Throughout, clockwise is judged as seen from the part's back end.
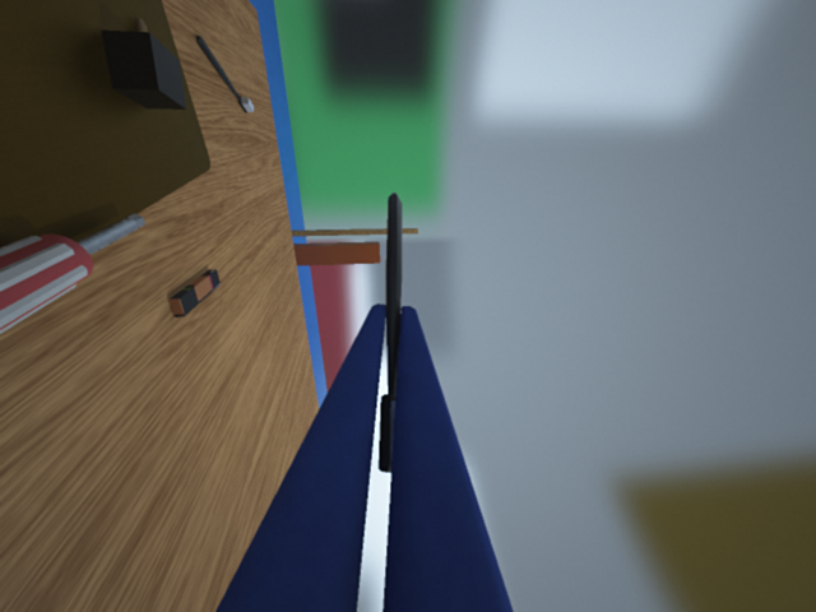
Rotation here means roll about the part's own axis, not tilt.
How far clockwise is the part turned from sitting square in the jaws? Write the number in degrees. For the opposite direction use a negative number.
-29
